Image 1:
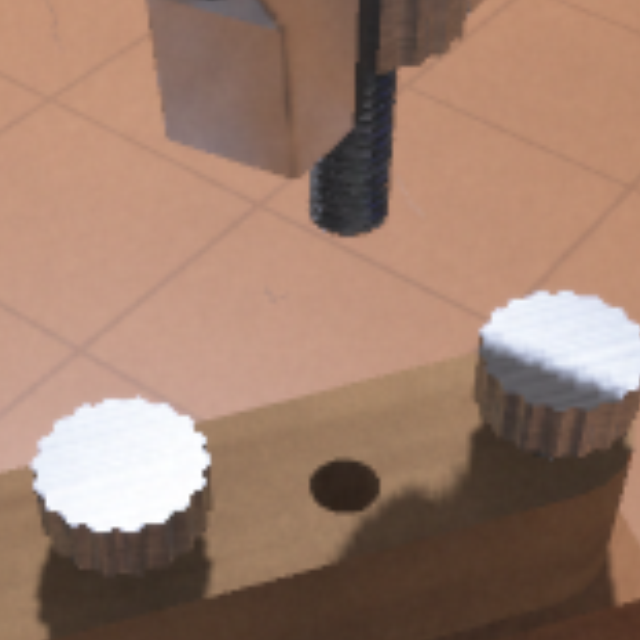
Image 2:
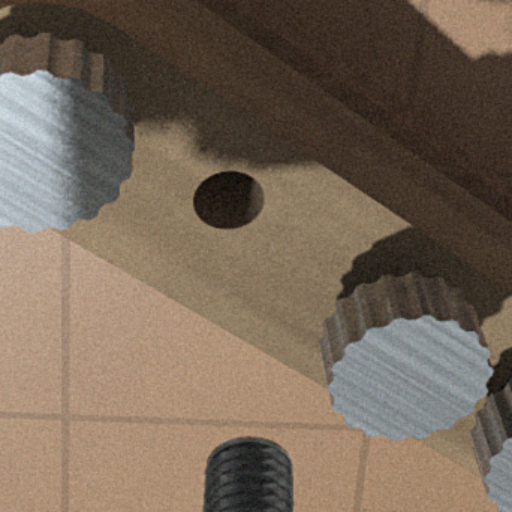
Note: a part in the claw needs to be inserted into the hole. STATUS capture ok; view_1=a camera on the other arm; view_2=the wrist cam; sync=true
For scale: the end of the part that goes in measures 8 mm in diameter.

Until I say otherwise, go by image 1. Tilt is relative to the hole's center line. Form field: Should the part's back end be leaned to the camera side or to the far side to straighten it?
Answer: The back end should be leaned 6° to the camera side.
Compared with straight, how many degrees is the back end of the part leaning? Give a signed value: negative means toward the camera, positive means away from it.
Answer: +6°
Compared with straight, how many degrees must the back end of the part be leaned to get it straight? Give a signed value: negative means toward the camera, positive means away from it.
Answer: -6°
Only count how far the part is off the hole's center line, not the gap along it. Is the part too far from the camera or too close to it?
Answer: Too far from the camera, by 1 mm.
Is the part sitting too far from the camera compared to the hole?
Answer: Yes
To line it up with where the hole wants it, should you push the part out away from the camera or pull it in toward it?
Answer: Pull in
